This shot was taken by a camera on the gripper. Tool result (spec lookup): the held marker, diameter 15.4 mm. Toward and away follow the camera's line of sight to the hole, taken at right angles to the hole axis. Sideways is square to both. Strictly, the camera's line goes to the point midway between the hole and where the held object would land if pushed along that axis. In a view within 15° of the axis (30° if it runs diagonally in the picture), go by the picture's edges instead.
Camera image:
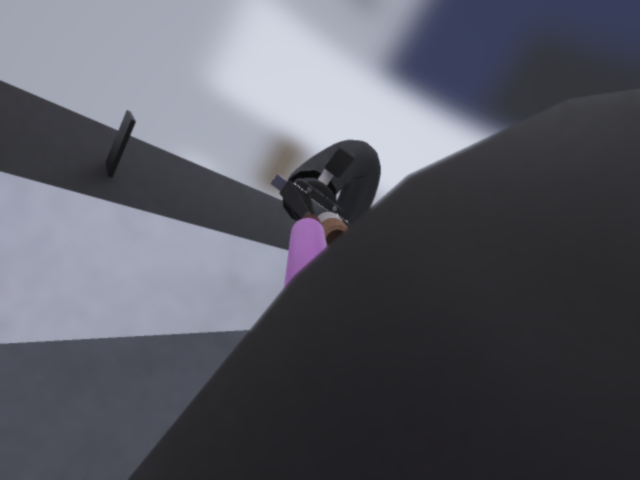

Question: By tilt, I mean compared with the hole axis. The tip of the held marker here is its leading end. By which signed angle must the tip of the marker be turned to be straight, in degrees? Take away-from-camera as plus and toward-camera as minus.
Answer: +3.3°
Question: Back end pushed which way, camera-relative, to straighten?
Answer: Toward the camera.
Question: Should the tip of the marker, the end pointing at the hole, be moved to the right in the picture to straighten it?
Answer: No
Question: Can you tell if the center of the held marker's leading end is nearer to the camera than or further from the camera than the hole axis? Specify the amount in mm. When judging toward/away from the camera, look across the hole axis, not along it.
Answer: Nearer, 28.9 mm
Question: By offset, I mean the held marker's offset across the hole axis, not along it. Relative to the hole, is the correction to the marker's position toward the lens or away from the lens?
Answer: Away from the lens
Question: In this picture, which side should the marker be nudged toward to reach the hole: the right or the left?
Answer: It should be nudged toward the right.
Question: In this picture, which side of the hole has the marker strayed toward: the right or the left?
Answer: It has strayed toward the left.
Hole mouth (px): (337, 241)
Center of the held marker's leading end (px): (307, 213)
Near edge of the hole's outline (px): (332, 230)
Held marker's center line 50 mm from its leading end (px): (308, 248)
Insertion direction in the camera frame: [-0.10, -0.27, 0.96]
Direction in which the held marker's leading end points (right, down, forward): [-0.04, -0.36, 0.93]
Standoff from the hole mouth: 16.5 mm
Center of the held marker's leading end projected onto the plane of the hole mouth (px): (305, 207)
